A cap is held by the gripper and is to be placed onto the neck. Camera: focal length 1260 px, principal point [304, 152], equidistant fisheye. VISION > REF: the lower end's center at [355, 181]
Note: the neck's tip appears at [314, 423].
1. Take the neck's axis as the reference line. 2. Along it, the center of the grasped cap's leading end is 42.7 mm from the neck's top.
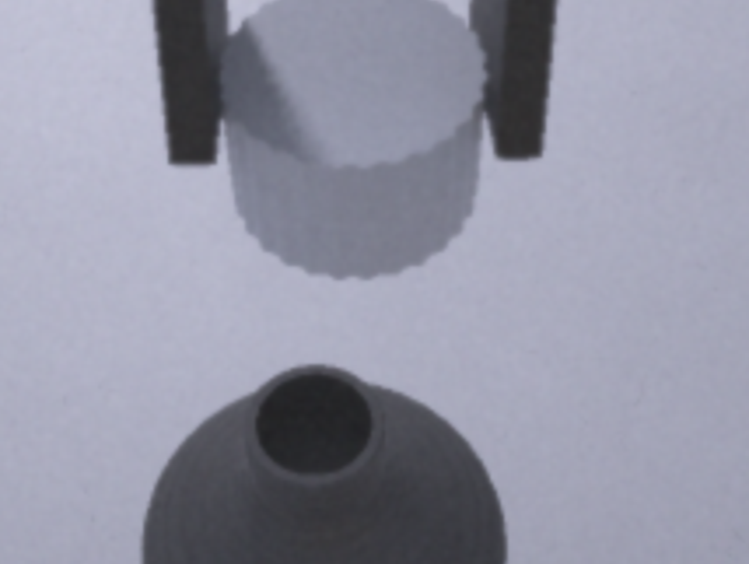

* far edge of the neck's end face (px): [311, 363]
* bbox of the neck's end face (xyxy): [243, 363, 385, 486]
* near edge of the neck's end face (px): [316, 487]
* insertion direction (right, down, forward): [0.04, 0.66, 0.75]
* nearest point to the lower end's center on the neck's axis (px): [298, 224]
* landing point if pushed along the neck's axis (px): [359, 385]
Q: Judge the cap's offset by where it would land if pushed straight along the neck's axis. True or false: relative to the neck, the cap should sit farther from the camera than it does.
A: False
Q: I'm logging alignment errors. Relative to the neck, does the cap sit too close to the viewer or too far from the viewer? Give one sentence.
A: It sits too far from the viewer.
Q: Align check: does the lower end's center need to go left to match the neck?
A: yes
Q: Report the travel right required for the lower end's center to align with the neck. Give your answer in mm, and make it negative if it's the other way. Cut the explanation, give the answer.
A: -6.2
